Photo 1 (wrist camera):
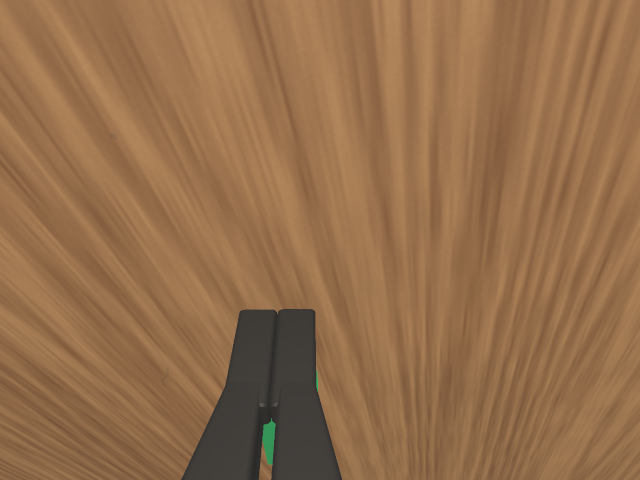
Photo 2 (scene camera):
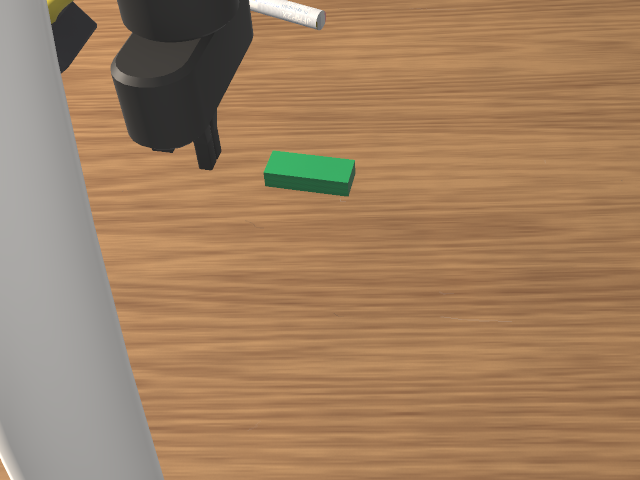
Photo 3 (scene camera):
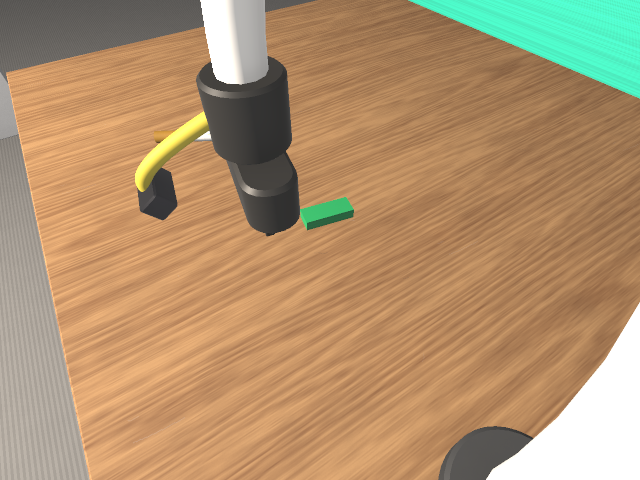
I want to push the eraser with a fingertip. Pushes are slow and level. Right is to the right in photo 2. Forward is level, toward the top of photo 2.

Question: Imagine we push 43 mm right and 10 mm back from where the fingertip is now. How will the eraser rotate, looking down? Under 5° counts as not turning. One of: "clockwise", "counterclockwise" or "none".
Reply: none
